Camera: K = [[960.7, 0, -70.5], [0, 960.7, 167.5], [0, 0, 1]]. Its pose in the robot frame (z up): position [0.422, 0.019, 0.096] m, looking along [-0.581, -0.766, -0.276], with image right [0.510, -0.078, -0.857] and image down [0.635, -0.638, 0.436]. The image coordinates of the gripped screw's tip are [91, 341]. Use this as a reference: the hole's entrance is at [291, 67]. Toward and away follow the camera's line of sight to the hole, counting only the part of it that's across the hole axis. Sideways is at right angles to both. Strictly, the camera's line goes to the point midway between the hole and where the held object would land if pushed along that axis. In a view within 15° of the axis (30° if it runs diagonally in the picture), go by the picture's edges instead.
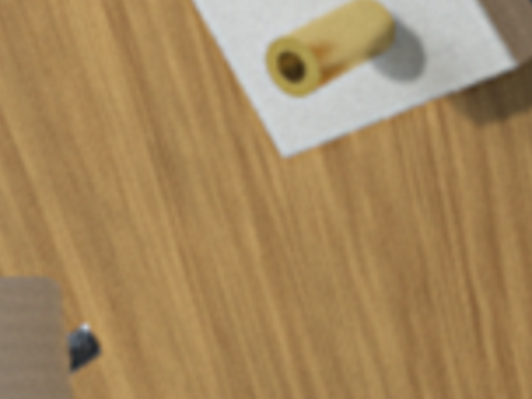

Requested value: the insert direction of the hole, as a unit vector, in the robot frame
[-0.07, -0.11, -0.99]
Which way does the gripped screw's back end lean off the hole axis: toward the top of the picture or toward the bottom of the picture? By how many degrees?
Unclear from this view: somewhere between 18 degrees up and 16 degrees down. A closer look or another angle would help.
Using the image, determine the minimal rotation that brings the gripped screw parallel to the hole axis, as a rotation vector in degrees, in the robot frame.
[0, 0, 0]
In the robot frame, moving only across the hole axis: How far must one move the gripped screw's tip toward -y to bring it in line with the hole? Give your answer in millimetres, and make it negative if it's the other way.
-7
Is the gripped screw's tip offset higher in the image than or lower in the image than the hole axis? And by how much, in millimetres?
12 mm lower
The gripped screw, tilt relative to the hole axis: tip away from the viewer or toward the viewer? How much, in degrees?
Can't tell exactly from this view: probably between 9 degrees toward and 26 degrees away. I'd look again from closer, or from another side.
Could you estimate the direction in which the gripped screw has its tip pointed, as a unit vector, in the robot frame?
[-0.07, -0.11, -0.99]
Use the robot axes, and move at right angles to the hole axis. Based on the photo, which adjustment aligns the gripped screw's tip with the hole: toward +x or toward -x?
-x
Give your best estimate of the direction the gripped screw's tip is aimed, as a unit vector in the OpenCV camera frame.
[0.82, -0.41, 0.40]
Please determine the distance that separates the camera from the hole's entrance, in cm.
9.9 cm
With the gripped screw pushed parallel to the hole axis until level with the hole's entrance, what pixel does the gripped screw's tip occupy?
[349, 177]
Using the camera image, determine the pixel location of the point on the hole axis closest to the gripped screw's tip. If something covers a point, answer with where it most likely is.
[24, 212]
